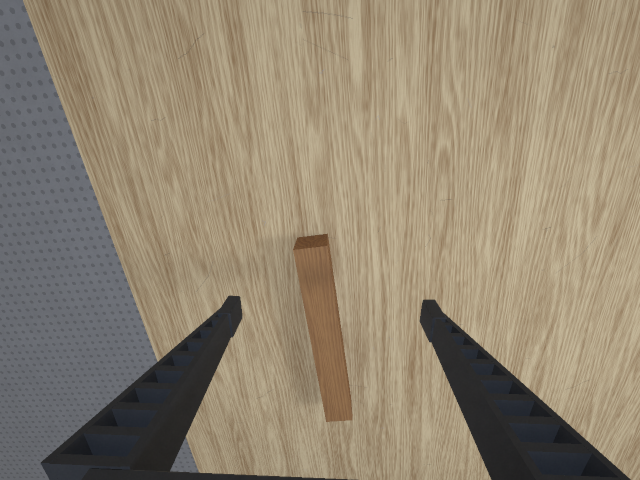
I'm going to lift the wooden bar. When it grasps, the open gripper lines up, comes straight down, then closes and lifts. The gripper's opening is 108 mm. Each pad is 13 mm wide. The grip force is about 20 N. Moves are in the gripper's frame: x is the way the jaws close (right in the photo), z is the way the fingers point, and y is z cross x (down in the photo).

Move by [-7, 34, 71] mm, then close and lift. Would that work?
Yes.

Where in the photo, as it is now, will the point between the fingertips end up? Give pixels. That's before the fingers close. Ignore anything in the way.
[322, 294]

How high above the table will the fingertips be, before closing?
7 mm
